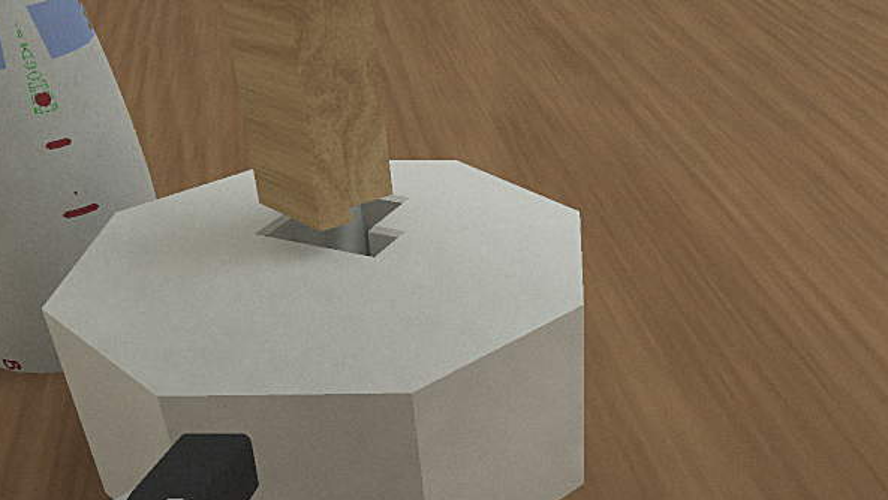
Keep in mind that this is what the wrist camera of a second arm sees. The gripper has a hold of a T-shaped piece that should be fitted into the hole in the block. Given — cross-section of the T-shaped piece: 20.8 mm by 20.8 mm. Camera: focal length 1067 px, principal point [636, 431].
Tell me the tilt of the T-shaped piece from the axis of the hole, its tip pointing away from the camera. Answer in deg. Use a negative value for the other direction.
-4
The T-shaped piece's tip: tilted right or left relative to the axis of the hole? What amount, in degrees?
0°
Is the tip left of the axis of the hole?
yes
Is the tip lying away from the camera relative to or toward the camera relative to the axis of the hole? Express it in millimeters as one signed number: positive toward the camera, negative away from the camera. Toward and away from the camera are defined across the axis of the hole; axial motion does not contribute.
2
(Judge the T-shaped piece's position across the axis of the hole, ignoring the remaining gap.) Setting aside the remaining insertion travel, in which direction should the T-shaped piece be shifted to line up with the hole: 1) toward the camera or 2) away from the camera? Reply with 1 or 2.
2
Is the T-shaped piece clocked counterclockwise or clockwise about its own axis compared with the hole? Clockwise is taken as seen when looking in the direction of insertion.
clockwise
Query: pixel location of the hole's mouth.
[350, 217]
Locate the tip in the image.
[336, 203]
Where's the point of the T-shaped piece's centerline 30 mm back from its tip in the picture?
[313, 40]
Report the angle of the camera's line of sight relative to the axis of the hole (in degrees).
65°
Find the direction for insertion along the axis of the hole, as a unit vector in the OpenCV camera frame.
[-0.03, 0.81, 0.59]
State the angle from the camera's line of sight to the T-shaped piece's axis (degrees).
71°
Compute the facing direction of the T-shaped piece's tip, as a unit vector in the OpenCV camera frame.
[-0.01, 0.85, 0.53]
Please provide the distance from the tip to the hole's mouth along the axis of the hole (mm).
4 mm
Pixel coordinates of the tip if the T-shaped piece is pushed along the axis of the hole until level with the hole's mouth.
[339, 223]
